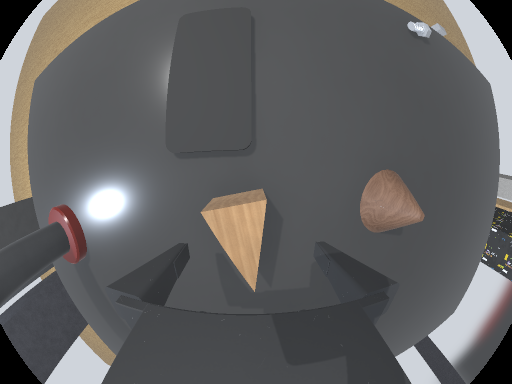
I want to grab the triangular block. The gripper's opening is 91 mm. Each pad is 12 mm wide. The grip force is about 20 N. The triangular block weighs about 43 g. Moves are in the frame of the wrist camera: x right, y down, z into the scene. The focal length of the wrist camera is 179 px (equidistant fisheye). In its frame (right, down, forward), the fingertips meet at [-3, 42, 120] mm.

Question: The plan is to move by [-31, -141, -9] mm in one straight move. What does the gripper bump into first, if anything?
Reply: Nothing
